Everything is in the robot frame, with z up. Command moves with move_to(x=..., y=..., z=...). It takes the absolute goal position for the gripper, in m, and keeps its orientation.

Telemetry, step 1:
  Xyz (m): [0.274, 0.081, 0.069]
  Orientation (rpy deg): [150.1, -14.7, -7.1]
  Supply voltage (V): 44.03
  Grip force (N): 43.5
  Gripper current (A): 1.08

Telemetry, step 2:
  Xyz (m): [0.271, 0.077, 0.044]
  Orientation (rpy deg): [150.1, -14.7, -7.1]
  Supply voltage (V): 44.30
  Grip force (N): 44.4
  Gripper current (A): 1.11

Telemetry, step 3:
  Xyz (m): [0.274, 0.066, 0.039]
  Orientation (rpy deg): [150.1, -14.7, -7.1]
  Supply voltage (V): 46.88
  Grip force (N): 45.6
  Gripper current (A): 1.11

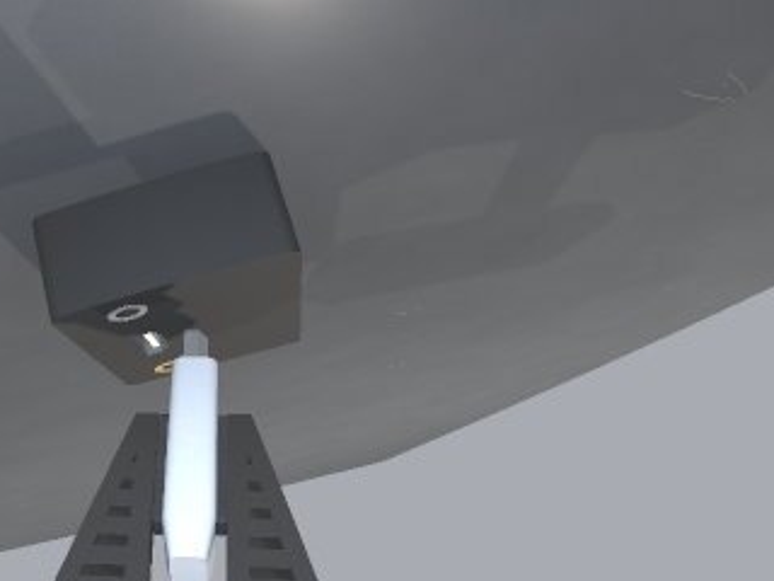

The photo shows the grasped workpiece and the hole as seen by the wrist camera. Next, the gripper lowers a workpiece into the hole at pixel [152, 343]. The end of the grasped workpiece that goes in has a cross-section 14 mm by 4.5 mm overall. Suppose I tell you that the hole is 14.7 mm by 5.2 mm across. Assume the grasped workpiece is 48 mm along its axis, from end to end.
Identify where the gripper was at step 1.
[0.274, 0.081, 0.069]
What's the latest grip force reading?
45.6 N
